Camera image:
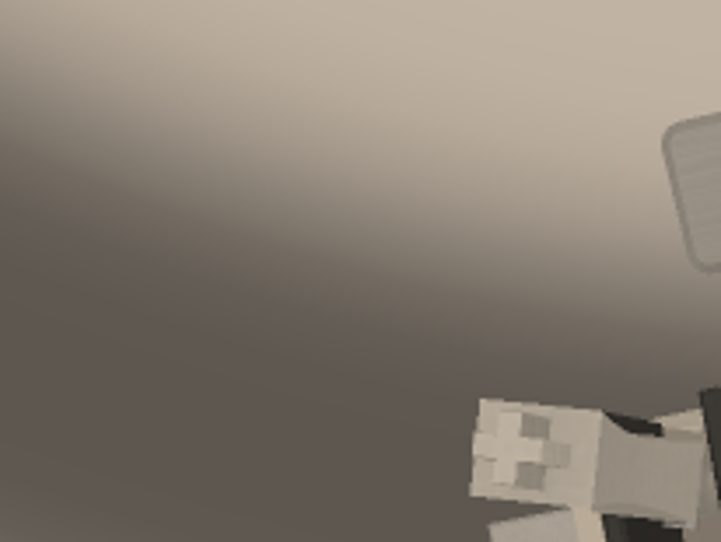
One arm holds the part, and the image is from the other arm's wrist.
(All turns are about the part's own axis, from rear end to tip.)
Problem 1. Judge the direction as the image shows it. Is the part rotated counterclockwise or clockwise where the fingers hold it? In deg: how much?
clockwise, 17°
